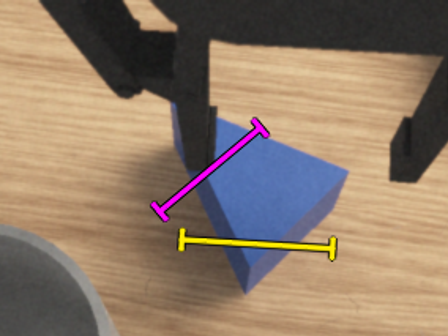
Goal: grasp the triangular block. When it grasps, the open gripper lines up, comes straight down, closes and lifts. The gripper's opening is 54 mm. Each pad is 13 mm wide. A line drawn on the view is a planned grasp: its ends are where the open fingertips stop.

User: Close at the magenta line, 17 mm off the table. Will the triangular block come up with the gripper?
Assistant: Yes
